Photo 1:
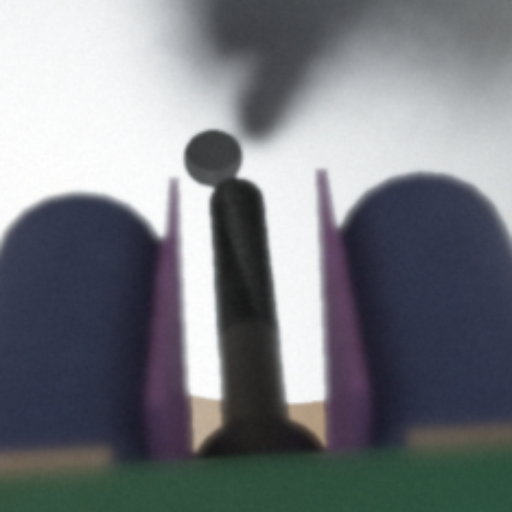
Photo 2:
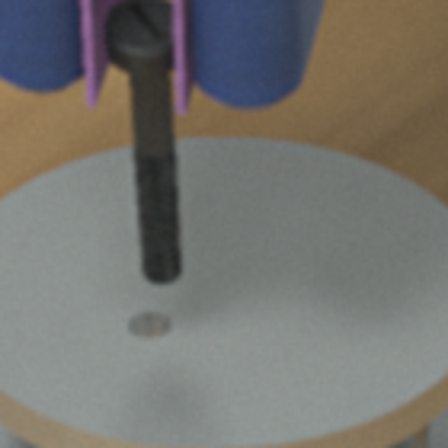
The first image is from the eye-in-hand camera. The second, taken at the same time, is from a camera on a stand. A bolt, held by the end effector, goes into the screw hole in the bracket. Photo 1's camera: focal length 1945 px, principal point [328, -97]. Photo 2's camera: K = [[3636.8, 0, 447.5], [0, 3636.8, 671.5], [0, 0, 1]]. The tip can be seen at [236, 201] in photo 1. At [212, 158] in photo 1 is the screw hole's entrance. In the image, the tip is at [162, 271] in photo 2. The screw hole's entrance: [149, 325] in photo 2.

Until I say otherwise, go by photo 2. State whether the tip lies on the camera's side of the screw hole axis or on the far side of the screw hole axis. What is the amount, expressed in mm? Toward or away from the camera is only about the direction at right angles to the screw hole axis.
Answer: 1 mm to the camera's side
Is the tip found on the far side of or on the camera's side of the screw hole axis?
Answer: camera's side
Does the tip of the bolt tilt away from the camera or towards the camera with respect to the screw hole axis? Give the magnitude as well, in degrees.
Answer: 13 degrees away
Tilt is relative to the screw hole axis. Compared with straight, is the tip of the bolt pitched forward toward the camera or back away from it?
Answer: The tip is pitched back away from the camera.
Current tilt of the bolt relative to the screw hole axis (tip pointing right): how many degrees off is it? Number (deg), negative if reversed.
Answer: +1
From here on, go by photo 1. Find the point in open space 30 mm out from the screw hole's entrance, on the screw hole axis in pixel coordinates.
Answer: [210, 313]
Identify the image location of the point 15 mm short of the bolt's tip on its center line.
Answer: [247, 327]
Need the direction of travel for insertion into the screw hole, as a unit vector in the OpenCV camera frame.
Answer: [-0.05, -0.16, 0.99]
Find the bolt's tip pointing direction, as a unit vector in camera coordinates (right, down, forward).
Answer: [-0.09, -0.37, 0.93]
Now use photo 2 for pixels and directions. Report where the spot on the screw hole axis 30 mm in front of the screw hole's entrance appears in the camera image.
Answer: [138, 52]
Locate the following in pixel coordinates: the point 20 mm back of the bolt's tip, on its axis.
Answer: [152, 118]
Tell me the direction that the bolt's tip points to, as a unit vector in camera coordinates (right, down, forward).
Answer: [-0.02, 0.59, 0.80]
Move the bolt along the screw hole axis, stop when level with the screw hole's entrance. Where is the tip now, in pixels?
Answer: [164, 332]
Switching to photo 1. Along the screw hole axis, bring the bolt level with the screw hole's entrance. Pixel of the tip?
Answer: [235, 170]
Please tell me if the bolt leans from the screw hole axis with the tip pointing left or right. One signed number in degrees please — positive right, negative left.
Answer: -2
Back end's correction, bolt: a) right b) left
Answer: b
